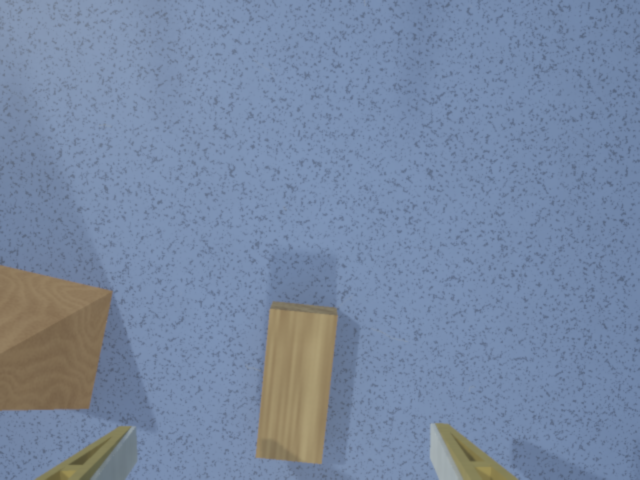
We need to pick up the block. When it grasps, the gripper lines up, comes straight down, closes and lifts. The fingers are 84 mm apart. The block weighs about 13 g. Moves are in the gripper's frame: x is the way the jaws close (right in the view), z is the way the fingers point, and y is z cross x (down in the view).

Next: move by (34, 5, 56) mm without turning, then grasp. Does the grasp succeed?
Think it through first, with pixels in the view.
Open fingertips: (272, 386) and (484, 384)
Their height above the table: 8 mm
Way in: a finger hits the block at (269, 379).
Answer: No.
